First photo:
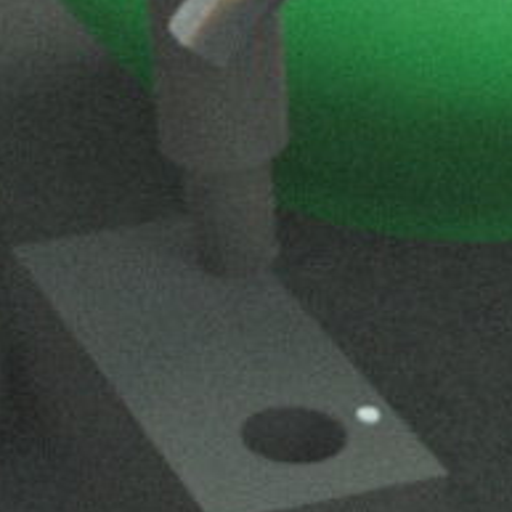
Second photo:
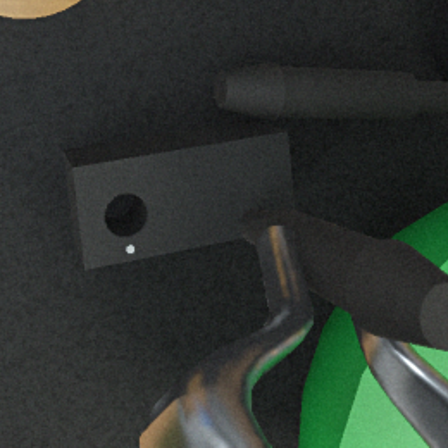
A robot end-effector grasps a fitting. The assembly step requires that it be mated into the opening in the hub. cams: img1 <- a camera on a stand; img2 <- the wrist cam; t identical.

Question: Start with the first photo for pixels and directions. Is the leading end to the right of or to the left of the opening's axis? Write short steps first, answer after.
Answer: Leading end at (235, 256), opening at (292, 432)
Gap along the axis ≈ 0.7 mm
Pushed straight in, it lands at (234, 262)
Its miss has a component of 68.9 px left
Scale that way ≈ 9.59 px/mm
Offset = 68.9 / 9.59 = 7.2 mm
Final answer: left
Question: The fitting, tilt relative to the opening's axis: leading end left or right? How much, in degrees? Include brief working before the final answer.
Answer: Leading end at (235, 256)
20 mm back along its center line: (220, 97)
If it were straight, that would be at (245, 93)
The difference has a component of 24.3 px left
At about 9.44 px/mm, that's 24.3 / 9.44 = 2.6 mm
Its rear end leans asin(2.6 / 20) = 7° that way, so its leading end points right
Final answer: 7 degrees right
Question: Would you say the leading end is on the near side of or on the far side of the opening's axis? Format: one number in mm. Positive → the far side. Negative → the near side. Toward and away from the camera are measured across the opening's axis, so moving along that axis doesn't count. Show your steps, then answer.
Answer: The first photo: leading end at (235, 256), opening at (292, 432)
The second photo: leading end at (256, 225), opening at (126, 215)
Let g be the gap along the axis, d the offset away from the first photo's camera, and s the offset to the right in the first photo
s ≈ -7.2 mm
In the first photo it looks 18.7 mm out along the axis: 0.83 g + 0.55 d + 0.01 s = 18.7
In the second photo it looks 25.7 mm across the axis (right is positive): 0.61 d - 0.79 s = 25.7
Solving: g = 0.9 mm, d = 32.8 mm
Final answer: 32.8
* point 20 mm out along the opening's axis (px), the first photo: (305, 258)
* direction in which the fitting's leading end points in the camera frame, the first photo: [0.10, 0.85, 0.51]
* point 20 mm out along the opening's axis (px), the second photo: (145, 244)
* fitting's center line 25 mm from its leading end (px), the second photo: (302, 247)
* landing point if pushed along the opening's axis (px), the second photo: (255, 224)
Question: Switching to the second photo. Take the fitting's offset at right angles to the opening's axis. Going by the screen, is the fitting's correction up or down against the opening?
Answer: The correction is up on the screen.
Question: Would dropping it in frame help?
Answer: No
